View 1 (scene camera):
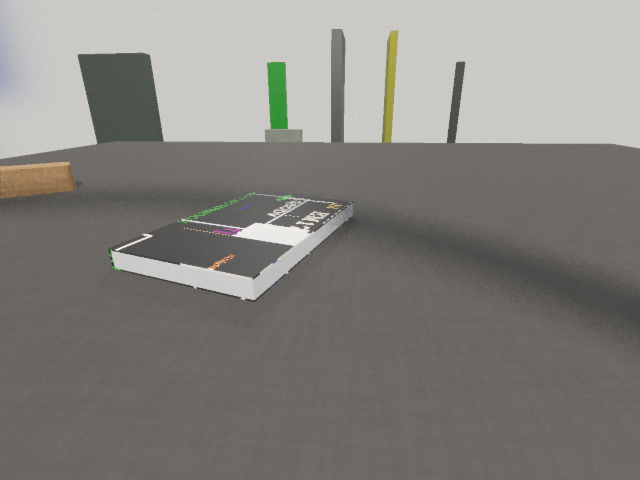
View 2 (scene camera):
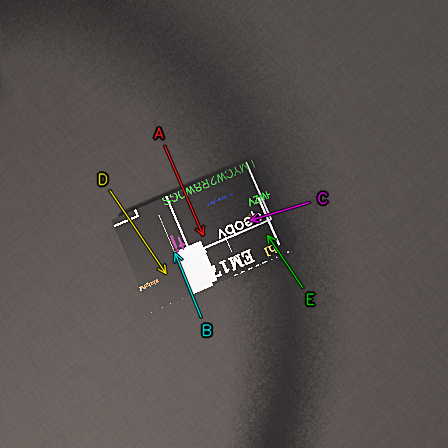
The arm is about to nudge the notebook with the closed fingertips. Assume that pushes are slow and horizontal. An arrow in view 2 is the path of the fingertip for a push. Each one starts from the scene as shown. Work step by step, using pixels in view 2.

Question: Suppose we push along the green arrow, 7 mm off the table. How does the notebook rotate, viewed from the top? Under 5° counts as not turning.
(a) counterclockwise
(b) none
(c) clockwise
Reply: Center of mass: (203, 235)
Path: (302, 287) to (267, 235)
Looking along the push, its line passes 45 mm right of the center of mass.
Pushing on the right turns it counterclockwise.
Answer: a

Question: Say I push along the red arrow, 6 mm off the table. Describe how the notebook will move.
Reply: Center of mass: (203, 235)
Path: (164, 146) to (202, 234)
The line of the push goes through the center of mass.
That leaves almost no lever to turn it.
Answer: It slides along with almost no turn.

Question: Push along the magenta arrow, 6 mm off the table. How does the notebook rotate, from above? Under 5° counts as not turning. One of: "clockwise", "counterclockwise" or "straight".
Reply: Center of mass: (203, 235)
Path: (309, 202) to (250, 220)
The line of the push goes through the center of mass.
That leaves almost no lever to turn it.
Answer: straight
